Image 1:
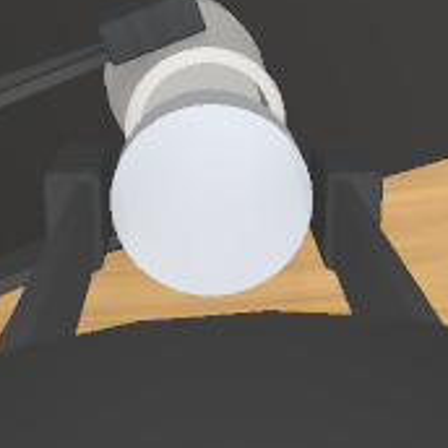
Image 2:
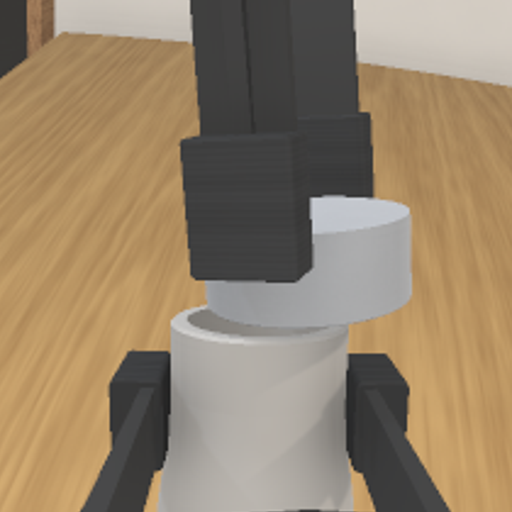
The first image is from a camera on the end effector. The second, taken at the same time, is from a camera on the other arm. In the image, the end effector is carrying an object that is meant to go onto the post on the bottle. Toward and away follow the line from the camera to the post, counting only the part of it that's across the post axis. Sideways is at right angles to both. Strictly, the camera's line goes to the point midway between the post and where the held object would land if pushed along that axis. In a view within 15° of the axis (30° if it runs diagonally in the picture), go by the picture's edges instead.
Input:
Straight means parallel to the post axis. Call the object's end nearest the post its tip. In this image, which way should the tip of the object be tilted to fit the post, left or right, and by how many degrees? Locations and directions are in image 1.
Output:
Left, 5 degrees
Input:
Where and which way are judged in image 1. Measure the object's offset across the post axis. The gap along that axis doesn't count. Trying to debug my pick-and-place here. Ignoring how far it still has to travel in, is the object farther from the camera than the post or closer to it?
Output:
Farther
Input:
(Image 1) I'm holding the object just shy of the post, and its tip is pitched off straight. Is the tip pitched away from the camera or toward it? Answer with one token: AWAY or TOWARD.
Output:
AWAY
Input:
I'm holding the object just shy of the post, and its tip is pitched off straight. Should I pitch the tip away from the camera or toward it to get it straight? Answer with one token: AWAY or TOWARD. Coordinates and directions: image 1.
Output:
TOWARD
